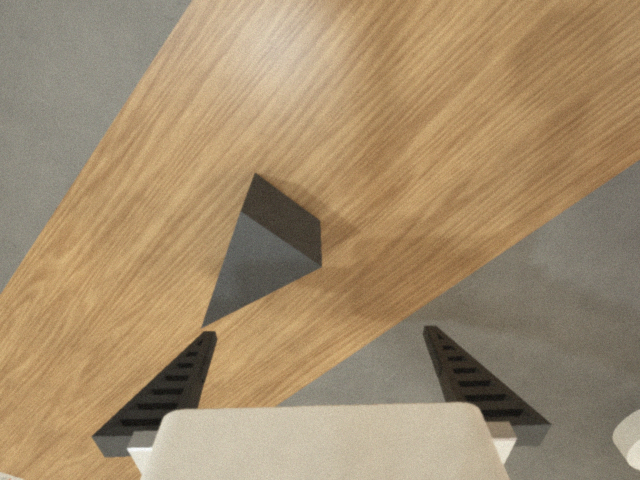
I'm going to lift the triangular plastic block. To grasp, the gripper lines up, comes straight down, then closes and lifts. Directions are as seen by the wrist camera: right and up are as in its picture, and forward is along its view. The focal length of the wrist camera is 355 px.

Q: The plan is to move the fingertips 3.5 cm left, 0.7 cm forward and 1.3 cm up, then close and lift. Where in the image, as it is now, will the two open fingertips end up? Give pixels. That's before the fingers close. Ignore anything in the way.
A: (142, 301) and (340, 296)

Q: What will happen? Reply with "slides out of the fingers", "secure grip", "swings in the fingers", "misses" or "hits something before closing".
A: misses

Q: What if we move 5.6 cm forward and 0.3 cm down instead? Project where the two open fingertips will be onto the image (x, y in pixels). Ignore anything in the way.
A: (244, 315) and (395, 311)

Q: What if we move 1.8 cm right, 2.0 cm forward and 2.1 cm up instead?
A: (265, 282) and (448, 277)

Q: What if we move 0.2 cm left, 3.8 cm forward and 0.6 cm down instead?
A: (234, 327) and (399, 323)

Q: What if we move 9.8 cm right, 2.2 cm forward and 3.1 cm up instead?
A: (429, 260) and (609, 256)

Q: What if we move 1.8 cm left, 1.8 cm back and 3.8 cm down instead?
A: (155, 449) and (389, 442)

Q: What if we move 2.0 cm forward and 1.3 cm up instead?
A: (228, 298) and (411, 294)

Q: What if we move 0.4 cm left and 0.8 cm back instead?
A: (201, 340) and (420, 335)

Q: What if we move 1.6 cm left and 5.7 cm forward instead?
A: (217, 309) and (368, 305)
